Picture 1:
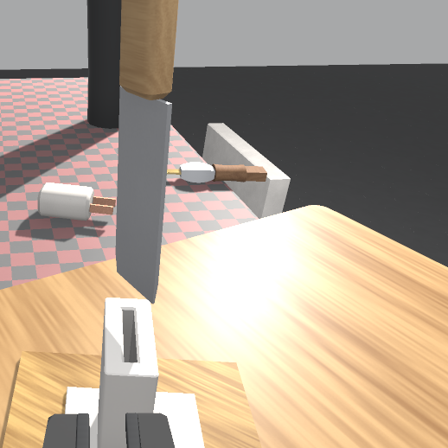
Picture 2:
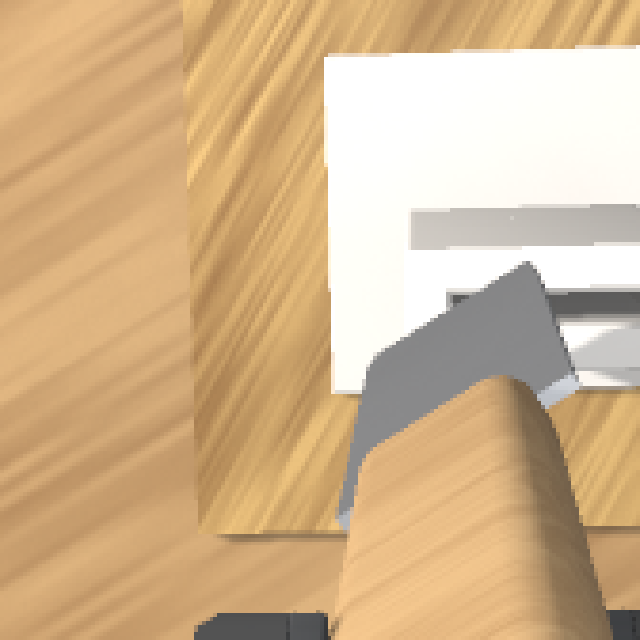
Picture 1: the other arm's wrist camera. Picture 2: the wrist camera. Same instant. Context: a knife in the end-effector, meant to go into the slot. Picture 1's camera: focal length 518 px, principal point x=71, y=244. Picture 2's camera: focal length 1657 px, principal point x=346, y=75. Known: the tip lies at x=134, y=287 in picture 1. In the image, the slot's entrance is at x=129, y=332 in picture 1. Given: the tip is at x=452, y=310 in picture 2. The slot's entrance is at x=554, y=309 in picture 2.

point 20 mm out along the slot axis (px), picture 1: x=134, y=284
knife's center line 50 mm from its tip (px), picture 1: x=141, y=149
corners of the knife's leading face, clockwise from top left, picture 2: x=377, y=353, x=525, y=261, x=528, y=266, x=380, y=358
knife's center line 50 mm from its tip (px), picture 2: x=456, y=406
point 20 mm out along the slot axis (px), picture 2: x=569, y=334
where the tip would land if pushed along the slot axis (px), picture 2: x=451, y=299
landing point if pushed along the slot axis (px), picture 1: x=132, y=308

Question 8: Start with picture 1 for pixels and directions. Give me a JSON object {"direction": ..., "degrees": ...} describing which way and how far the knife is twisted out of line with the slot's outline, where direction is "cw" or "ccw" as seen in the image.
{"direction": "ccw", "degrees": 31}

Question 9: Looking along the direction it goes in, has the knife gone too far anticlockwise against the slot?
Yes

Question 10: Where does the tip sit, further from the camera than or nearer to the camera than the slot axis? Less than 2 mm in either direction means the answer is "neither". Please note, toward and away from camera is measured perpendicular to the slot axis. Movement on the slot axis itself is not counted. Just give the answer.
further

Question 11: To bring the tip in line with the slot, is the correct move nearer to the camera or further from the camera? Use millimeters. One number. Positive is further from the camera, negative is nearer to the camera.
-13.6

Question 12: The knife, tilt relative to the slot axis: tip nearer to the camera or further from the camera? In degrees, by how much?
nearer, 1 degree

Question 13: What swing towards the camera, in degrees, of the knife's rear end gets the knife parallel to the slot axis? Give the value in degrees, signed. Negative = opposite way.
1
